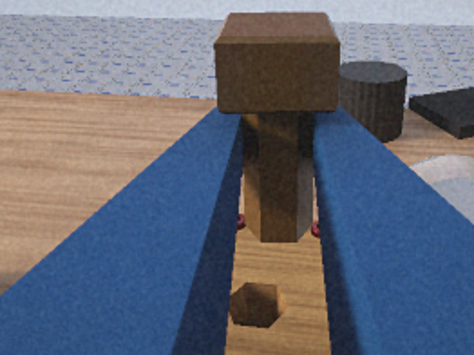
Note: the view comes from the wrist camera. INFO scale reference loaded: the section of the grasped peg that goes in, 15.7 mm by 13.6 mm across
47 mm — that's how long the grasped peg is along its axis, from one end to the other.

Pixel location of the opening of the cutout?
(256, 304)

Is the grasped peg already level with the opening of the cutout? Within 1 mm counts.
No

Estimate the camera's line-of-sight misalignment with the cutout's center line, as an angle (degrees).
45

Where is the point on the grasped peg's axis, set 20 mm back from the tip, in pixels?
(278, 146)

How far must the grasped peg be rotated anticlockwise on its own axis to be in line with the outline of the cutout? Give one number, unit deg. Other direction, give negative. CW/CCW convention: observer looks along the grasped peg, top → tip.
-8

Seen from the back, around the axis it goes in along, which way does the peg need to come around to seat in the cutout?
Clockwise

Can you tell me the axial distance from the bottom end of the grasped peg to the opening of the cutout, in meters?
0.0215

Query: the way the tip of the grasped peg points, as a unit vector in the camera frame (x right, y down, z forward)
[0.01, 0.92, 0.40]

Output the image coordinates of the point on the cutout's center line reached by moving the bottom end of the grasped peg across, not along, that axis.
(254, 231)

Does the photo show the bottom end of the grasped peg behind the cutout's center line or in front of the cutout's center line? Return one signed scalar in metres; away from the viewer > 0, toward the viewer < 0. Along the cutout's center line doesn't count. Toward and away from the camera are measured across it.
+0.0025

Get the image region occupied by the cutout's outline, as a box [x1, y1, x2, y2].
[225, 282, 287, 328]

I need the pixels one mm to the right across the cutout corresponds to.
4.1

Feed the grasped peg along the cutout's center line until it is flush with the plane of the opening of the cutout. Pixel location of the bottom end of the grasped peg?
(279, 295)
